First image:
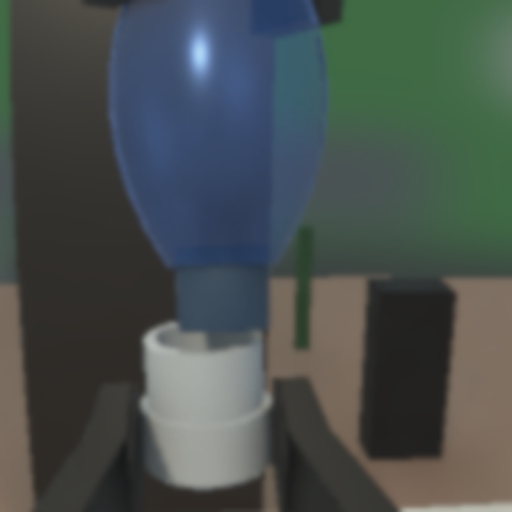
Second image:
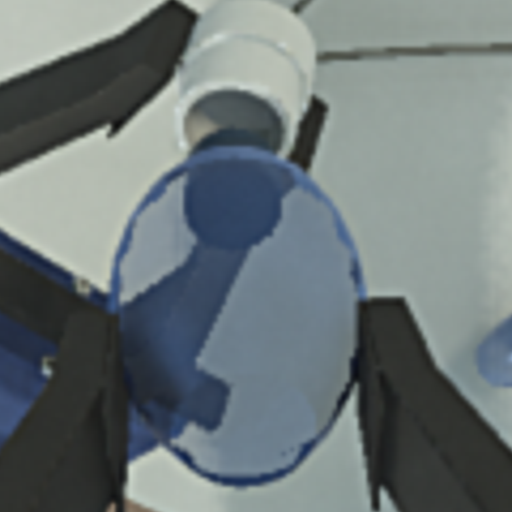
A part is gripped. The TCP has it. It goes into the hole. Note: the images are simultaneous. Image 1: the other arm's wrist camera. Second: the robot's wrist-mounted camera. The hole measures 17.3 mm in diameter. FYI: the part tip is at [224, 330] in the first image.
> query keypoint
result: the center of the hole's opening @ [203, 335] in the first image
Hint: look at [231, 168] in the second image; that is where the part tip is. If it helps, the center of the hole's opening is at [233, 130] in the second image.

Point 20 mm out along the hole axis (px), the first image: [200, 223]
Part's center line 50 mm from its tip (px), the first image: [217, 42]
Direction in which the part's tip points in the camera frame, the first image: [0.02, 0.99, 0.17]
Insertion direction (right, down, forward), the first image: [0.00, 0.91, 0.41]
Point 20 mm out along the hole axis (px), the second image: [217, 206]
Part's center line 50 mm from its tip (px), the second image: [238, 334]
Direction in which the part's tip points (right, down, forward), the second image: [-0.10, -0.60, 0.80]
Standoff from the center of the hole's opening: 2 mm
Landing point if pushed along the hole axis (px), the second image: [233, 159]
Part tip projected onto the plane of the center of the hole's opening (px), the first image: [225, 343]

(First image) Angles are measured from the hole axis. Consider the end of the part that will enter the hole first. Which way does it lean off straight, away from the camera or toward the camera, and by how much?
Toward the camera, 14°

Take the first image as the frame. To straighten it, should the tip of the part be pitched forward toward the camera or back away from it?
The tip should be pitched back away from the camera.

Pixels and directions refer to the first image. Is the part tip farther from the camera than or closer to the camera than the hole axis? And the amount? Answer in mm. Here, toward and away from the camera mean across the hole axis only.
Closer, 5 mm

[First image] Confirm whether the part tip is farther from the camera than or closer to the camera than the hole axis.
Closer

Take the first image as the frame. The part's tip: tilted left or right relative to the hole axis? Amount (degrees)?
0°

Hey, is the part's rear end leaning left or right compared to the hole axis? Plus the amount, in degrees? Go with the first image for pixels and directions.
0°

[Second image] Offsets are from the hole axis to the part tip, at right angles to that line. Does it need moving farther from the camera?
No.

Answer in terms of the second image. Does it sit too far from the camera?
Yes.
